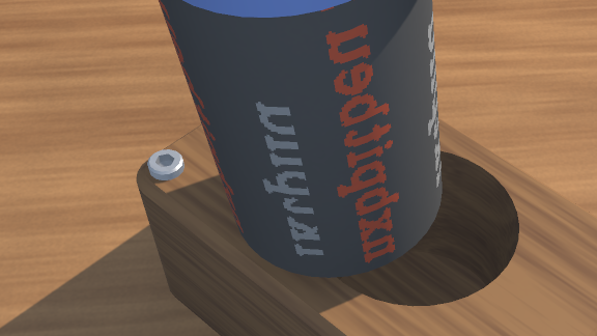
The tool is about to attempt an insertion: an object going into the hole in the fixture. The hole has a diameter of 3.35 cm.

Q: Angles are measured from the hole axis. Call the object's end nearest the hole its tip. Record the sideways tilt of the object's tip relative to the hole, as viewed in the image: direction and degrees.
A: Right, 5°
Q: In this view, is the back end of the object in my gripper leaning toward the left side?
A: Yes
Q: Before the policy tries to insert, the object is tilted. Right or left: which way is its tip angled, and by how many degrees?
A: Right, 5 degrees
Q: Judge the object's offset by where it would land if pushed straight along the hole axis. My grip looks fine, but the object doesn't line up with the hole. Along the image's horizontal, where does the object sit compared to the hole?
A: To the left of it.
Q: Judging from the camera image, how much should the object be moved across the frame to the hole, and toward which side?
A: 12.4 mm toward the right
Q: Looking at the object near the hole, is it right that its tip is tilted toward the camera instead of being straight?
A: No
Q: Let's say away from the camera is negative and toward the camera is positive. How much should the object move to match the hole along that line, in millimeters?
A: +2.1 mm
